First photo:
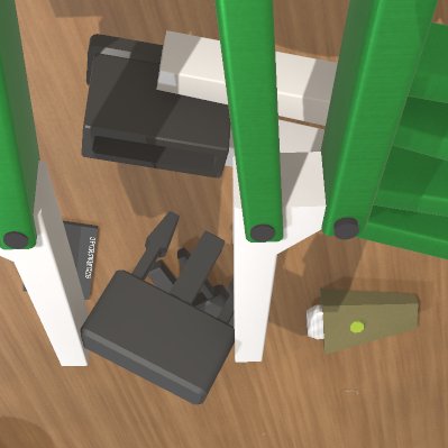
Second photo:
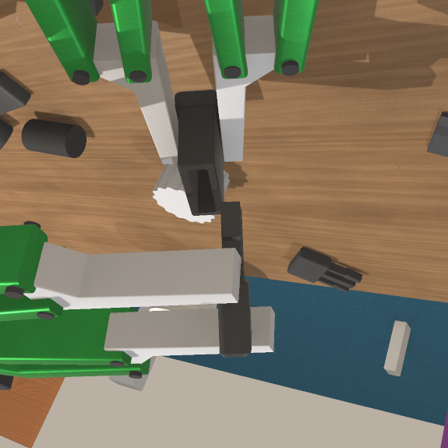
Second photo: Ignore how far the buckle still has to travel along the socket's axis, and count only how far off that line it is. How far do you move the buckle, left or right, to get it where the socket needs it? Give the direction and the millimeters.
8.9 mm left
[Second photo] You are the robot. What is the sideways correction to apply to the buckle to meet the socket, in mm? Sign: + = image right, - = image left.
-8.9 mm
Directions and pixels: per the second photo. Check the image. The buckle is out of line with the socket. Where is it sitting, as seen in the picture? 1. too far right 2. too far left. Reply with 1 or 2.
1
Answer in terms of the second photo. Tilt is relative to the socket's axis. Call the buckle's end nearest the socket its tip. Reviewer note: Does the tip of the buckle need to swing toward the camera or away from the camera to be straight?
The tip needs to swing 21° away from the camera.
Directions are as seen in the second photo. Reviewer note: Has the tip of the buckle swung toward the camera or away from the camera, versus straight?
The tip has swung 21° toward the camera.
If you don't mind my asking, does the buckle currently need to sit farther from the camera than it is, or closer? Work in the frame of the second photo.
farther
